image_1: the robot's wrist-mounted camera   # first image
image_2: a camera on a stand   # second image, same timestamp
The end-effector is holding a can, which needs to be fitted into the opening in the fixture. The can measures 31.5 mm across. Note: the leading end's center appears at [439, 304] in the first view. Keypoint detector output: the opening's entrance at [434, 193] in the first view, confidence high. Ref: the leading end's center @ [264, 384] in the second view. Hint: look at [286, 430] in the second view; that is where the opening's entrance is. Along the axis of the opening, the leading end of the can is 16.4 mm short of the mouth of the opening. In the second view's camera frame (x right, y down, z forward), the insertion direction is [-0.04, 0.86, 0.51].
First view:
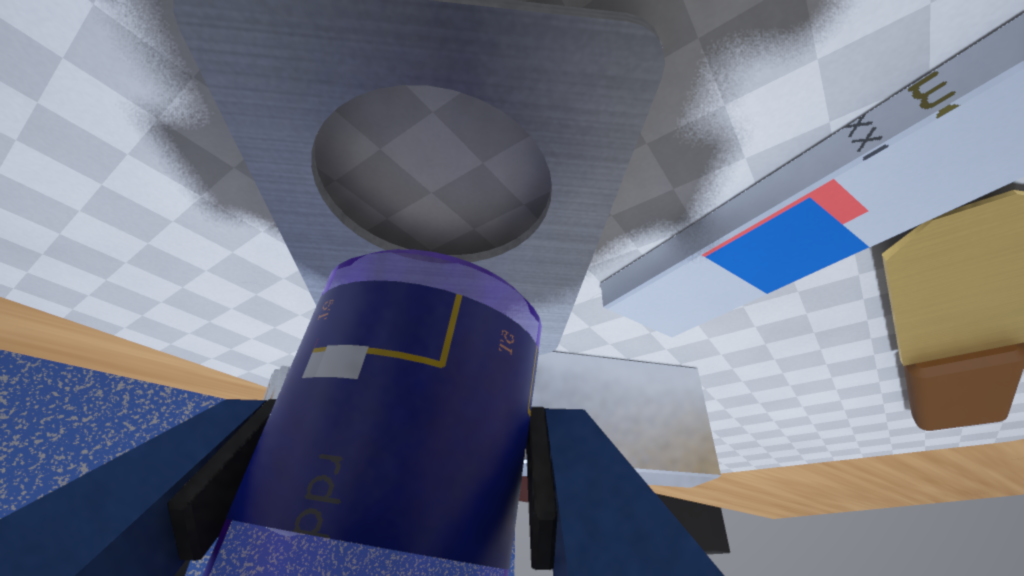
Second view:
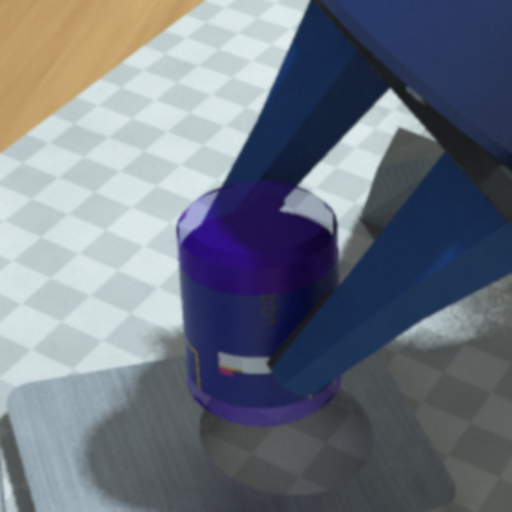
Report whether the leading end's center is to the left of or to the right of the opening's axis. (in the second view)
Left
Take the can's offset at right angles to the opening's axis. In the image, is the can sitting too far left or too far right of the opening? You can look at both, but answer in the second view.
Left
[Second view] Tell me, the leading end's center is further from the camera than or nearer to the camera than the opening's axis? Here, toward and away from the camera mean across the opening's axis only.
Nearer
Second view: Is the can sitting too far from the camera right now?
No
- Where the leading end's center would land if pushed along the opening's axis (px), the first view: [449, 222]
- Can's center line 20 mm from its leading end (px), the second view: [260, 302]
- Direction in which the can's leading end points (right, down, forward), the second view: [0.06, 0.90, 0.42]
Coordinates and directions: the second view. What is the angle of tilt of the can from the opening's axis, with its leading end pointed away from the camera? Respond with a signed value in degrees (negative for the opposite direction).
-5
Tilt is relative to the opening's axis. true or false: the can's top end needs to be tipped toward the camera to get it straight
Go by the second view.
true
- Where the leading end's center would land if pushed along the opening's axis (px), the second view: [260, 443]
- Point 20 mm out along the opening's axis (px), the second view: [292, 358]
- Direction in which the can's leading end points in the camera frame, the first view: [0.15, -0.85, 0.51]
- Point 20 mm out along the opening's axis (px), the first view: [417, 300]
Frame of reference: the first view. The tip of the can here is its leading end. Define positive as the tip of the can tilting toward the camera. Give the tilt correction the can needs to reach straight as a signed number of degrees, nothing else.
-5
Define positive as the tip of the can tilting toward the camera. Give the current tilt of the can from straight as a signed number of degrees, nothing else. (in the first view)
5
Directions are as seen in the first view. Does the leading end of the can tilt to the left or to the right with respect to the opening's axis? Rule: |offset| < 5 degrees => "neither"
Right
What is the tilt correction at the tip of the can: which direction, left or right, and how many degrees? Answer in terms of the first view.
Left, 7°
